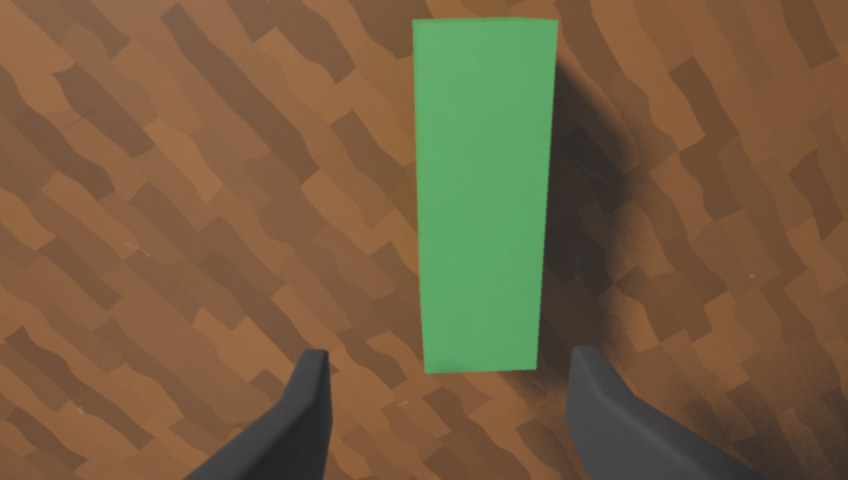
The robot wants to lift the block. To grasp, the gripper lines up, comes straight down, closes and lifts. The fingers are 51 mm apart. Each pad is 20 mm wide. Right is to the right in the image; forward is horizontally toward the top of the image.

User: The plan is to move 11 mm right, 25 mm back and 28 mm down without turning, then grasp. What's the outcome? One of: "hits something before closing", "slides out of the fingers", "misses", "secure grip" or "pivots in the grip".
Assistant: misses

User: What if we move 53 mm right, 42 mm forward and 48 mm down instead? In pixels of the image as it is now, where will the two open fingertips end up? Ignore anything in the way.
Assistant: [542, 143] and [730, 143]

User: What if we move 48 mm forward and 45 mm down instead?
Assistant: [339, 124] and [538, 124]

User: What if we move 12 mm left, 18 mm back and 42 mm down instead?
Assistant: [310, 351] and [484, 349]
